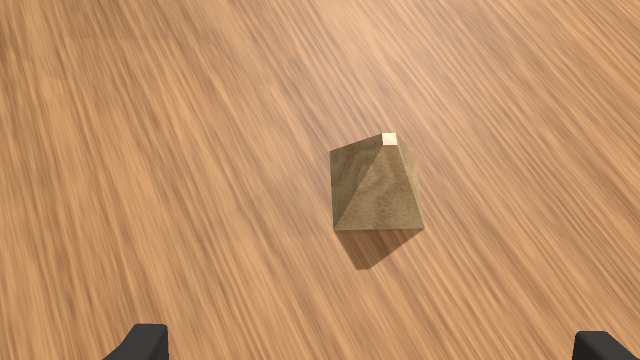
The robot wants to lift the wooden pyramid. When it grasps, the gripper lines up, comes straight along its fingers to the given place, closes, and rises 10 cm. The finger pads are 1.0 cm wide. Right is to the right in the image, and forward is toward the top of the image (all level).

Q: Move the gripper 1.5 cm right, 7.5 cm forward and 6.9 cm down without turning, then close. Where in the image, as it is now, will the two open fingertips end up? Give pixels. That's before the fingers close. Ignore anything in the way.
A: (279, 180) and (477, 184)

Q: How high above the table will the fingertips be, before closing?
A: 1.4 cm

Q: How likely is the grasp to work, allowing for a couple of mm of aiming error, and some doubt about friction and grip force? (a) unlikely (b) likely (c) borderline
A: b

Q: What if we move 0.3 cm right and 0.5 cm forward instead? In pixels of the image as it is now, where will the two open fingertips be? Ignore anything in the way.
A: (186, 326) and (577, 333)
